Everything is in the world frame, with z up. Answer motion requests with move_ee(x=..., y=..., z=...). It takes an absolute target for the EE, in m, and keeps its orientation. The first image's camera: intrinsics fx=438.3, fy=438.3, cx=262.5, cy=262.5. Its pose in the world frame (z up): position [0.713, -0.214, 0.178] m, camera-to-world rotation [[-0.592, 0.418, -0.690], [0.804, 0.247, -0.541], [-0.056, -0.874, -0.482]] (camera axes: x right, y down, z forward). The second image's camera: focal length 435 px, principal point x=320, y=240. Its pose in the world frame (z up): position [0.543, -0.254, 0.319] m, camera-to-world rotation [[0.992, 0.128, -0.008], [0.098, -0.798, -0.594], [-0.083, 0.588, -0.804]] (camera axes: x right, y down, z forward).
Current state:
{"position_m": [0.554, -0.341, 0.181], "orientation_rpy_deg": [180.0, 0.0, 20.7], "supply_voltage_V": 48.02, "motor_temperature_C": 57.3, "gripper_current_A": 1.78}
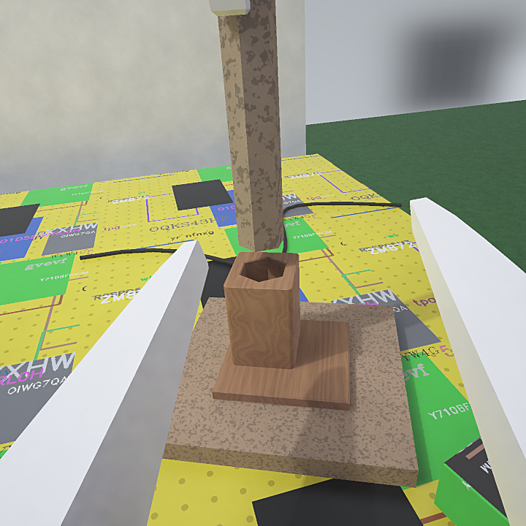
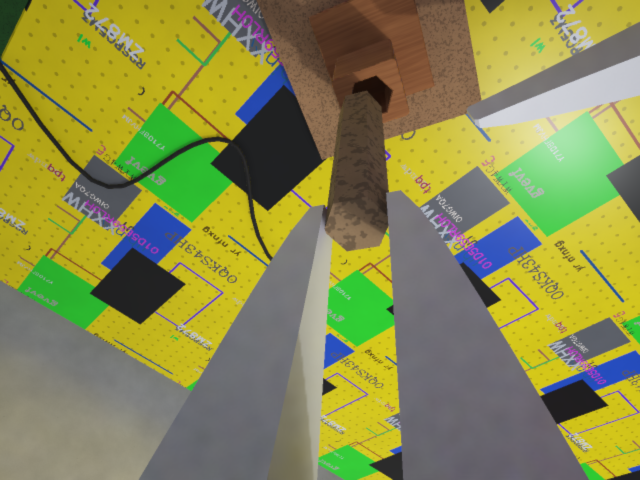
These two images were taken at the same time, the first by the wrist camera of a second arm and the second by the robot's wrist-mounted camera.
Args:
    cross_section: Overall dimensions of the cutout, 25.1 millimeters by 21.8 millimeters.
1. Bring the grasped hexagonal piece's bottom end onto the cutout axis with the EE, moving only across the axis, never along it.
move_ee(x=0.560, y=-0.337, z=0.181)
